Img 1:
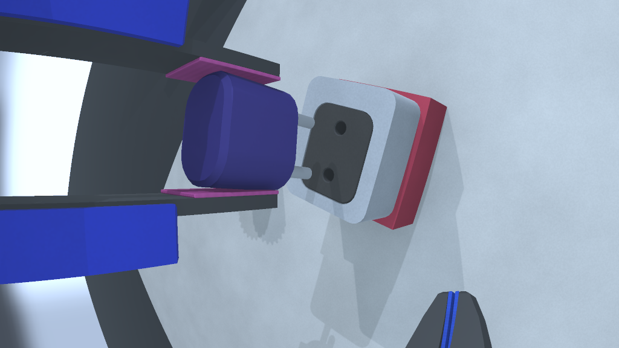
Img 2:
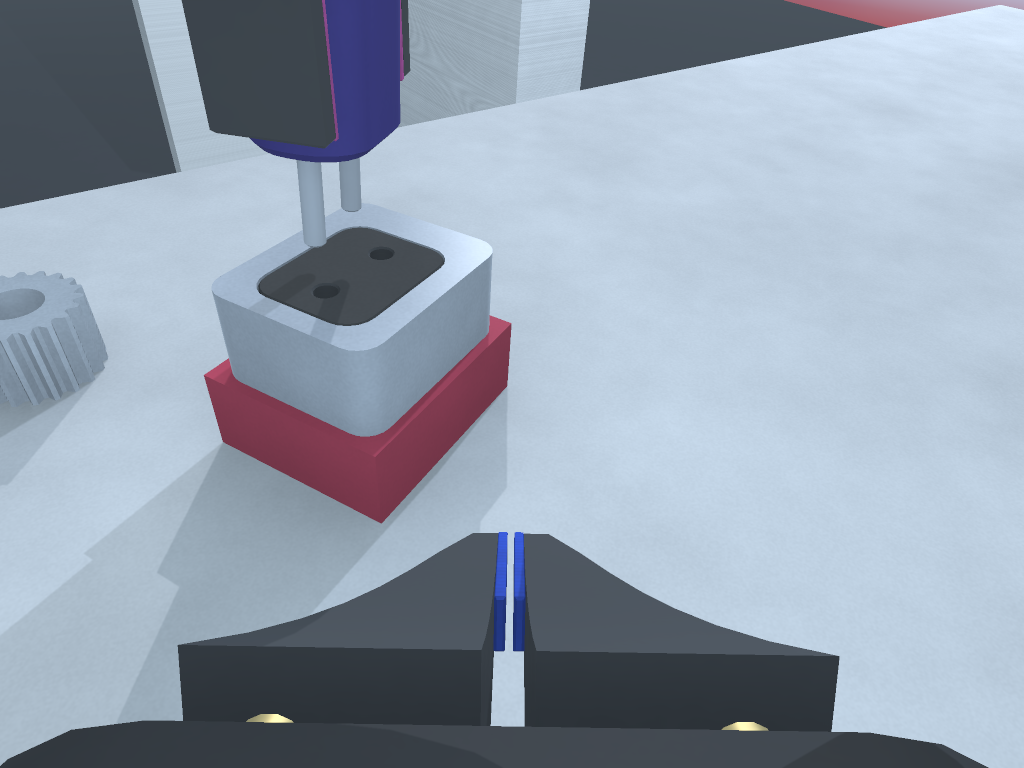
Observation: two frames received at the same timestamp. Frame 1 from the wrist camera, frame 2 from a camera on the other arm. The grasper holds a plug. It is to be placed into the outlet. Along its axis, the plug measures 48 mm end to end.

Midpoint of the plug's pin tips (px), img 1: [309, 148]
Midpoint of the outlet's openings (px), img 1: [333, 151]
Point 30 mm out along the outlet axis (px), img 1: [277, 147]
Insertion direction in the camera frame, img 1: [0.66, 0.01, 0.75]
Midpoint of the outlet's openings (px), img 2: [354, 271]
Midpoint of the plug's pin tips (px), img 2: [334, 225]
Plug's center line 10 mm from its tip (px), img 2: [331, 179]
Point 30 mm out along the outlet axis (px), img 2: [341, 134]
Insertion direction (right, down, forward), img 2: [-0.06, 0.76, 0.65]
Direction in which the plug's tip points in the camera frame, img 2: [-0.09, 0.80, 0.59]
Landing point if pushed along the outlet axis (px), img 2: [338, 265]
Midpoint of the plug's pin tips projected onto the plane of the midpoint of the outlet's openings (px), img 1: [325, 149]

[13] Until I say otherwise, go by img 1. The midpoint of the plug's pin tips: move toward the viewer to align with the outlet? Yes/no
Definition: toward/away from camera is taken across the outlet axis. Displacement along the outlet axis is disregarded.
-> Yes

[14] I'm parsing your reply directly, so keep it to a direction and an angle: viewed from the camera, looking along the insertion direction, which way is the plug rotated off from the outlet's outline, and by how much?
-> counterclockwise 17.4°

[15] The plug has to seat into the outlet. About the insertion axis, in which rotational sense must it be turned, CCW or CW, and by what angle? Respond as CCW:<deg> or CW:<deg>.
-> CW:17.4

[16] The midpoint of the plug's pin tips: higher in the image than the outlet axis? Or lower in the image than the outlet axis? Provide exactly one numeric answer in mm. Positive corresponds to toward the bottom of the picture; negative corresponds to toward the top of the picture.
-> -0.6

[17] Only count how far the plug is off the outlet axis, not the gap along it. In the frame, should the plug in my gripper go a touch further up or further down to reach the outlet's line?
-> down

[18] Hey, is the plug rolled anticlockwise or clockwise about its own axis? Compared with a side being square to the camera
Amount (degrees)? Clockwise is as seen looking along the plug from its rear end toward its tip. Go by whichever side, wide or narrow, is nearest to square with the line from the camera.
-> 10.5 deg anticlockwise
